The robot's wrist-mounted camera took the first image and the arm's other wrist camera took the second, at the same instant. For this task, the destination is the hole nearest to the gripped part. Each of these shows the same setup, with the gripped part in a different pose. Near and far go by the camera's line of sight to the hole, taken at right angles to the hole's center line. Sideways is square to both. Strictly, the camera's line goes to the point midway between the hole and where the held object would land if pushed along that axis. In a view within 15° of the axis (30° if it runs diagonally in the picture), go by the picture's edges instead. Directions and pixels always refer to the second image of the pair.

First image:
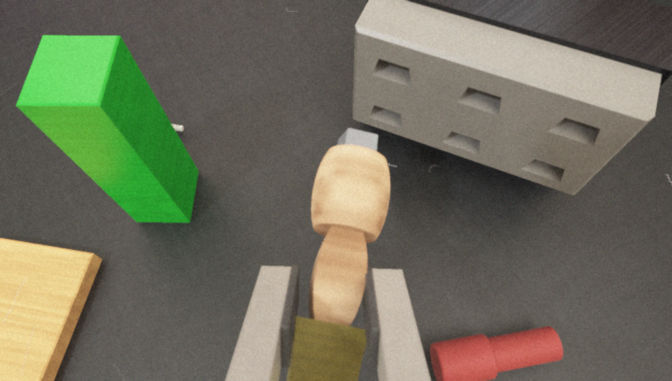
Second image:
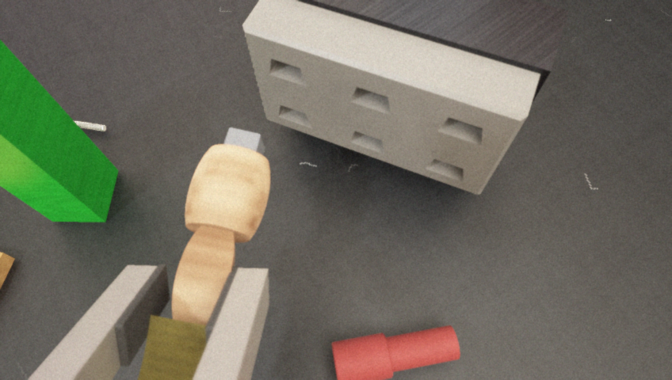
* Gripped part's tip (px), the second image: (245, 136)
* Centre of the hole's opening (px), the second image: (286, 72)
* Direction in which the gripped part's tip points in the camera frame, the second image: [0.16, -0.90, 0.41]

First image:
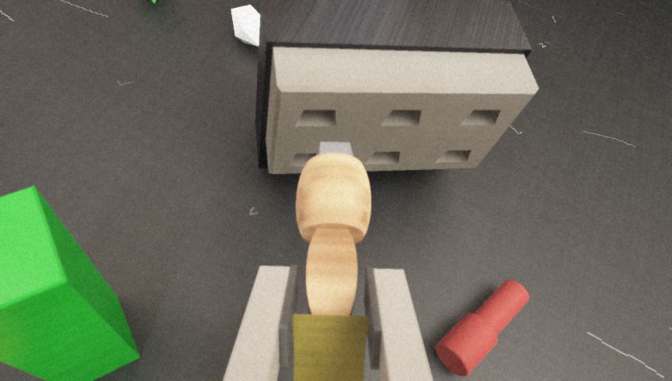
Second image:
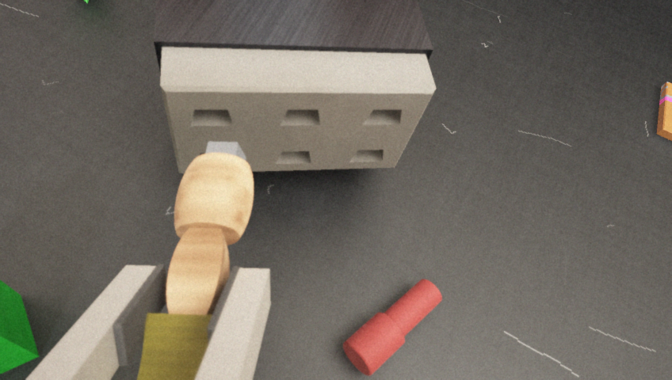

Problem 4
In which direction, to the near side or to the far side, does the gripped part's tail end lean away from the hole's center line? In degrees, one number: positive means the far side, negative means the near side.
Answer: -5
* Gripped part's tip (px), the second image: (225, 148)
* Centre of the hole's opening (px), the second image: (211, 118)
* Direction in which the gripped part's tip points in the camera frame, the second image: [0.02, -0.82, 0.57]

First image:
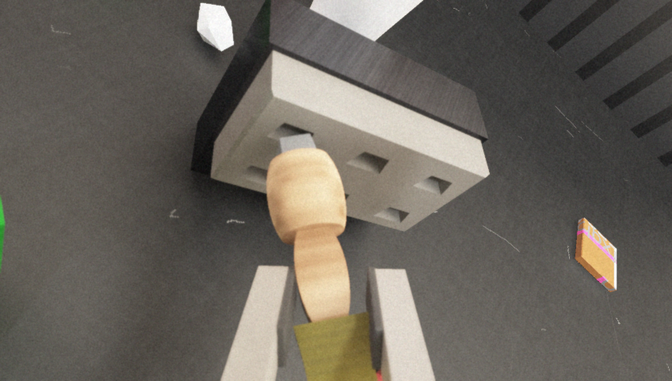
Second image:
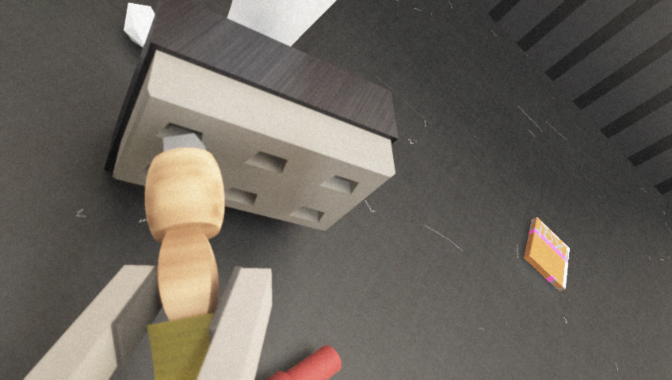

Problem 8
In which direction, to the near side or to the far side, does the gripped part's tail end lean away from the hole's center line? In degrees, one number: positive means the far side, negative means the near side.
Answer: 1
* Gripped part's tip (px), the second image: (182, 141)
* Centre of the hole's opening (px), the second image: (182, 135)
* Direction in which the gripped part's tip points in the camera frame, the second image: [-0.20, -0.86, 0.46]

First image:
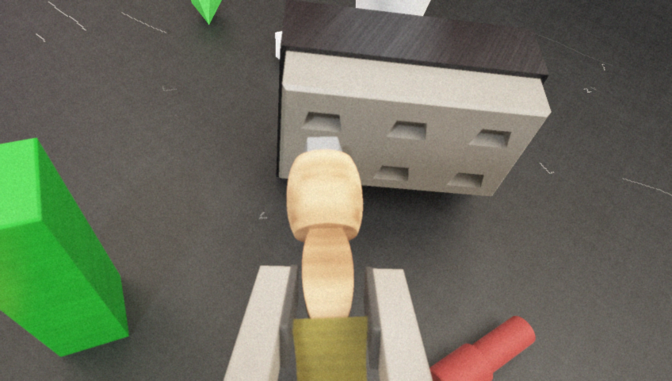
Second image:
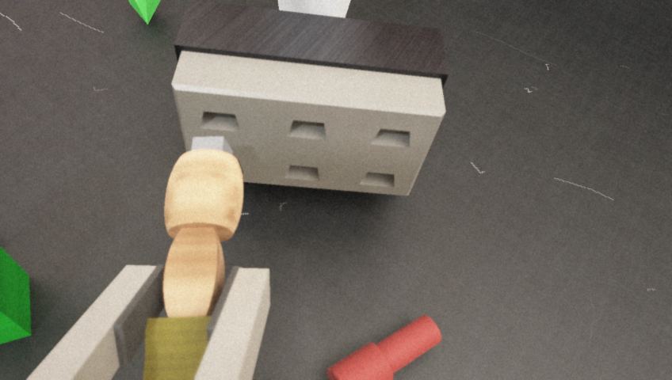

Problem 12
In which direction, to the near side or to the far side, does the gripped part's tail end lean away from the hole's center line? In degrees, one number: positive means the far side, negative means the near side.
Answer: 2
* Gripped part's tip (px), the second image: (210, 143)
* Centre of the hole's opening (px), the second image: (220, 121)
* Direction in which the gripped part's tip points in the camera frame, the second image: [-0.04, -0.86, 0.51]
